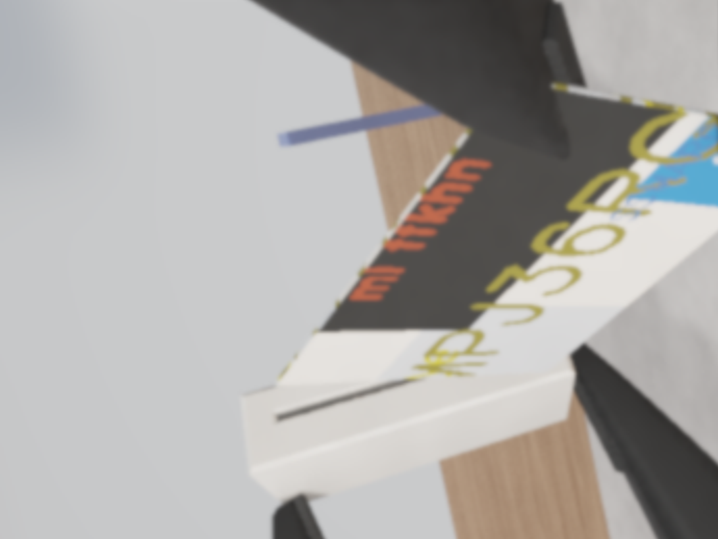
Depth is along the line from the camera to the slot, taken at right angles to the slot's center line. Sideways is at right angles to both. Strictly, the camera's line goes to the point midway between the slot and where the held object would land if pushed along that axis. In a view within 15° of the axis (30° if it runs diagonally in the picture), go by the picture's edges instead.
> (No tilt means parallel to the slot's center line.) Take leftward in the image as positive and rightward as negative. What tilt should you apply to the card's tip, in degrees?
-28°
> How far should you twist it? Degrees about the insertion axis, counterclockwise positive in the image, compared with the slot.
+4
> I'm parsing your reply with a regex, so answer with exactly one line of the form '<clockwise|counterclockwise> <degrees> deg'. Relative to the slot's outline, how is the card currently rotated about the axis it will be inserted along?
clockwise 4 deg
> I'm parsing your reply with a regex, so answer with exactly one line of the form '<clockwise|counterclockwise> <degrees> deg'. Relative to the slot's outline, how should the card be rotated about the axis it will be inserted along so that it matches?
counterclockwise 4 deg
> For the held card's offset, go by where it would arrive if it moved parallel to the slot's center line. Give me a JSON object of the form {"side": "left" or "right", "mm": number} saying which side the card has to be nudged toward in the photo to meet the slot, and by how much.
{"side": "left", "mm": 1.9}
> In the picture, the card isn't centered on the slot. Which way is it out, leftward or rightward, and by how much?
Rightward, 1.9 mm
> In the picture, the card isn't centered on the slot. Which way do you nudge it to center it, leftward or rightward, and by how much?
Leftward, 1.9 mm
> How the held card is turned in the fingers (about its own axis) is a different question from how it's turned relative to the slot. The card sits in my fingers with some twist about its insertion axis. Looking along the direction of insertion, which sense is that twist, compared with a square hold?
Counterclockwise
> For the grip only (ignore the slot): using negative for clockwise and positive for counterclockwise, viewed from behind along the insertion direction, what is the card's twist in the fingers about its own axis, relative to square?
24°
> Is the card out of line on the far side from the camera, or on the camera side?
On the camera side, 6.7 mm.
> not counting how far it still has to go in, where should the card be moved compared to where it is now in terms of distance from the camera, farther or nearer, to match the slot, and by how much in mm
farther, 6.7 mm
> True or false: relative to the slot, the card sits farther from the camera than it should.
False
